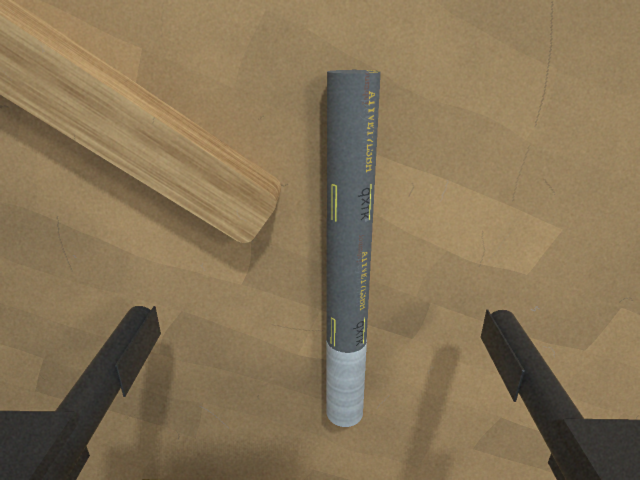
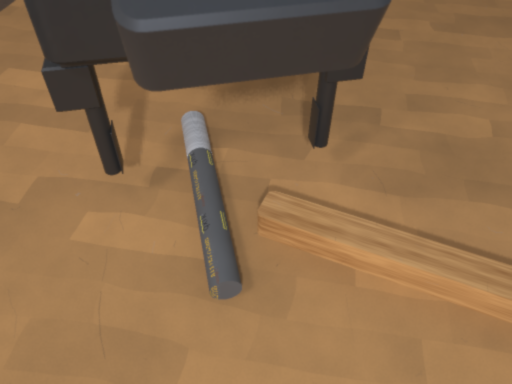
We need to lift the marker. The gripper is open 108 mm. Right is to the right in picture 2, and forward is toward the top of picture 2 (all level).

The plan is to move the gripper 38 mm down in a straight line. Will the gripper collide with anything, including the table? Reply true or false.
true
